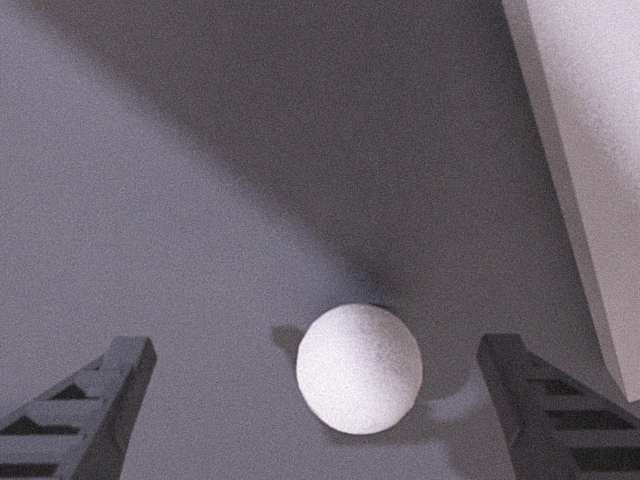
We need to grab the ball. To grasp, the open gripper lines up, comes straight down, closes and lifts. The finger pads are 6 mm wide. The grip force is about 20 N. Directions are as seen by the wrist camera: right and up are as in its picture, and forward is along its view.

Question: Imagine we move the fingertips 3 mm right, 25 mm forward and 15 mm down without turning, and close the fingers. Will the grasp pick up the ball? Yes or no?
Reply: Yes
